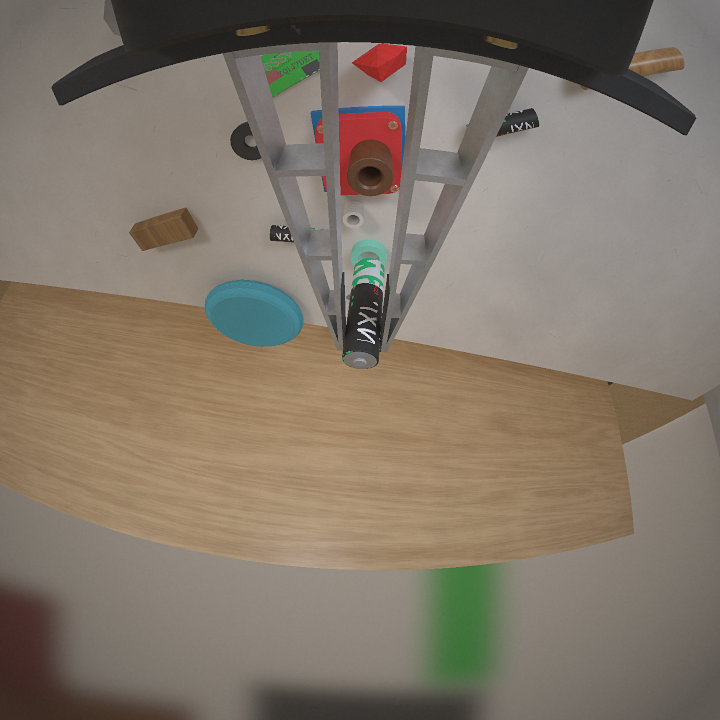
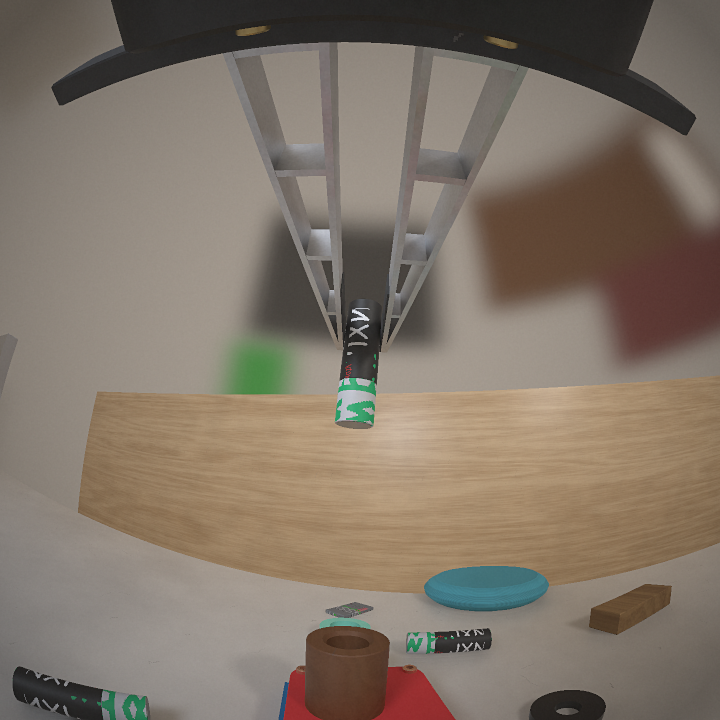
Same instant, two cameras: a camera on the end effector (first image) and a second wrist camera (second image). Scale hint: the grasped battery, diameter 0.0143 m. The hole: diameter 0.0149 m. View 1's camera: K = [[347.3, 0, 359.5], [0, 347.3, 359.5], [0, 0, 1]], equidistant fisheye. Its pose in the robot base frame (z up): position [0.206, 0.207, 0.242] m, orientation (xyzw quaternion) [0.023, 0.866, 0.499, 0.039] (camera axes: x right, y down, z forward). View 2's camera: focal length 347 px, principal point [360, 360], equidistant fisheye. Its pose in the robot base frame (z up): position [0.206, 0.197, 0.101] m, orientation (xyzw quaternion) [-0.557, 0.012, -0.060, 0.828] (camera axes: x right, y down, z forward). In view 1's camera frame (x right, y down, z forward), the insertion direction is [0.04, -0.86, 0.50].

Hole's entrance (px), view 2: [348, 639]
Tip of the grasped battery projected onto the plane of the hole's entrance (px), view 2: [343, 636]
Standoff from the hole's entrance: 79.4 mm
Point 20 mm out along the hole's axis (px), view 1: [369, 194]
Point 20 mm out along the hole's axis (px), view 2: [350, 589]
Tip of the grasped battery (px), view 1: [369, 268]
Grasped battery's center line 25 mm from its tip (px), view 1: [365, 309]
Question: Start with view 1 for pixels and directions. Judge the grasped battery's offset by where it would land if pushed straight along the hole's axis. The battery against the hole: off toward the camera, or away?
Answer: away
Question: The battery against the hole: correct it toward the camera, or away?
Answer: toward the camera
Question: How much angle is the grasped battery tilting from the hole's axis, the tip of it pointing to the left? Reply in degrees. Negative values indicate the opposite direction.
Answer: -2.5
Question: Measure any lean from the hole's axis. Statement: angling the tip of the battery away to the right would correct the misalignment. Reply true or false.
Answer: false
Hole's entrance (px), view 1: [370, 178]
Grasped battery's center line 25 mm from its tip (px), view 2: [360, 362]
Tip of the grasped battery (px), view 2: [353, 425]
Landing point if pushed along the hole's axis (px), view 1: [372, 182]
